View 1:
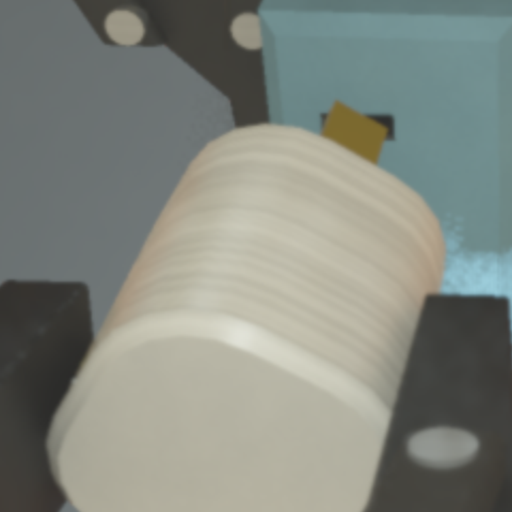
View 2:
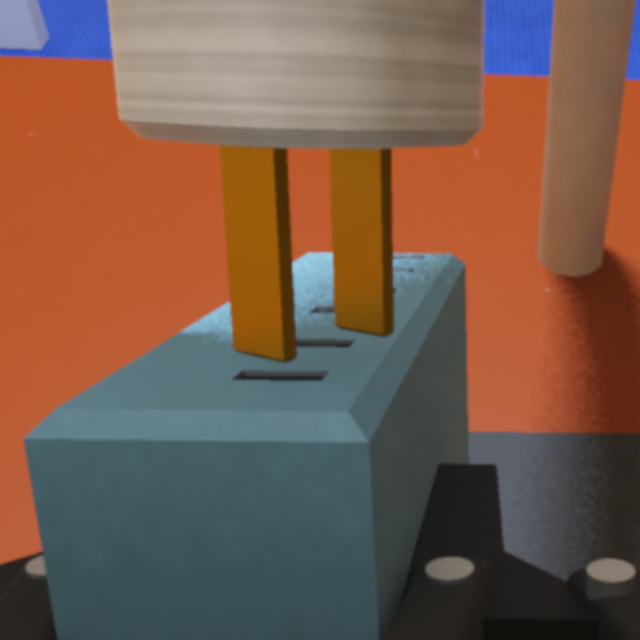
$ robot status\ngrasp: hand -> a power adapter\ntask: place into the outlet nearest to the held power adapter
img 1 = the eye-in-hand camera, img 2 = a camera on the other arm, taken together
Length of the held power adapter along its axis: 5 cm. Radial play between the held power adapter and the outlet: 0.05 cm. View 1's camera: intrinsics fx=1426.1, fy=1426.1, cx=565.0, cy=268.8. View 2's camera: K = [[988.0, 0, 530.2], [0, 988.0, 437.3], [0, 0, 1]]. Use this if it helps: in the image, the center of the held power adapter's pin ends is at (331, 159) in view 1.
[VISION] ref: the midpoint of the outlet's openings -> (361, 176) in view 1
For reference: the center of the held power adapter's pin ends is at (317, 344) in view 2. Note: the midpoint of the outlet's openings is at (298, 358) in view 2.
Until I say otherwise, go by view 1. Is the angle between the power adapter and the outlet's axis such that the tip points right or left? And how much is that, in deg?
1° right
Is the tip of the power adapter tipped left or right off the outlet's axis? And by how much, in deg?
1° right
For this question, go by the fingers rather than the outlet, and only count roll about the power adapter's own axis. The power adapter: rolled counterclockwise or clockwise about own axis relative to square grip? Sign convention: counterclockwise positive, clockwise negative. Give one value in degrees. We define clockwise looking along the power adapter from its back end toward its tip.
-32
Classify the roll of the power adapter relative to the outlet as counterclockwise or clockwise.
clockwise
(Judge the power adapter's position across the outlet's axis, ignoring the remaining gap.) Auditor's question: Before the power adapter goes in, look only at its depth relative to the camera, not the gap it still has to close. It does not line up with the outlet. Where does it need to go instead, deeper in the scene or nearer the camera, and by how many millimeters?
Deeper in the scene, 2 mm
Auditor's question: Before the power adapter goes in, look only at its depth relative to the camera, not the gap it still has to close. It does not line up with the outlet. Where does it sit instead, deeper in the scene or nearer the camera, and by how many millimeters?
Nearer the camera, 2 mm
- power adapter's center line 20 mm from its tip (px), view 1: (294, 262)
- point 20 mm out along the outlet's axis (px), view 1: (334, 278)
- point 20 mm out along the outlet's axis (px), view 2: (282, 141)
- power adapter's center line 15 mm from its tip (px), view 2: (310, 176)
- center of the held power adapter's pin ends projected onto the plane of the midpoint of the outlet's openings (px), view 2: (318, 367)
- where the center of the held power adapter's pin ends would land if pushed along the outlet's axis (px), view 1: (334, 149)
